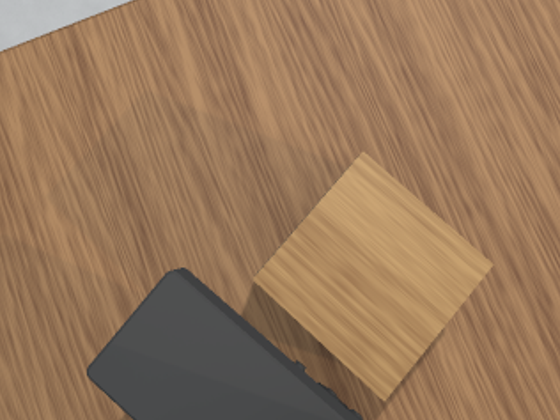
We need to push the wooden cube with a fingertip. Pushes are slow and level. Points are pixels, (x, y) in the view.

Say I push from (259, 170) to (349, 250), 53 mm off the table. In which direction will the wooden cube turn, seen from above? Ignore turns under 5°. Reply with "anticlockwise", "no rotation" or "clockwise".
no rotation
